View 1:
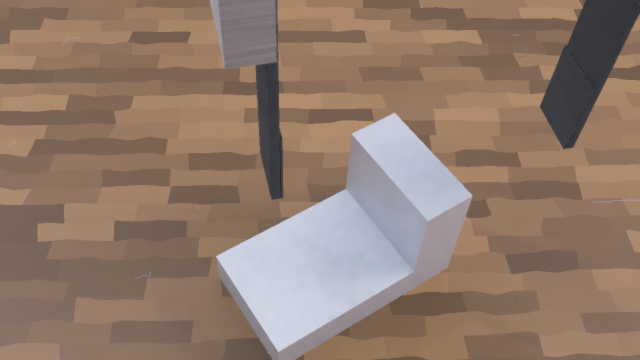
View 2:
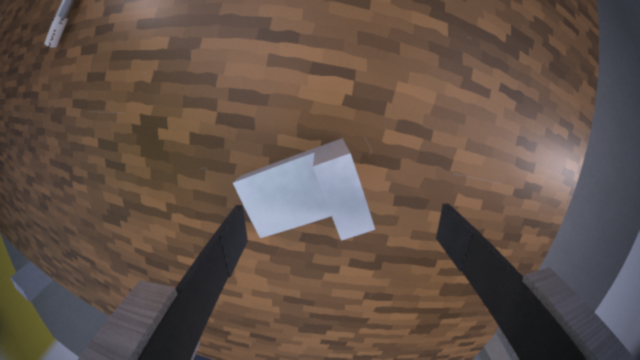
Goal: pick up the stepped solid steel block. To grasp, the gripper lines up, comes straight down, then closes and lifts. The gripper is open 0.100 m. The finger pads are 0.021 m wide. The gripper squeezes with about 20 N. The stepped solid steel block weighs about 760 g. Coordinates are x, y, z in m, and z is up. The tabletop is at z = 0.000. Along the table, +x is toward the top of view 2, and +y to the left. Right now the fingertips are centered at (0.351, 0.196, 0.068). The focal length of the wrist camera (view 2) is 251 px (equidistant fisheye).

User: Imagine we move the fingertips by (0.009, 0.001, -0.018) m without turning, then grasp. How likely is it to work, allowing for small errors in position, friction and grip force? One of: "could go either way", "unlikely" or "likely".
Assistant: could go either way
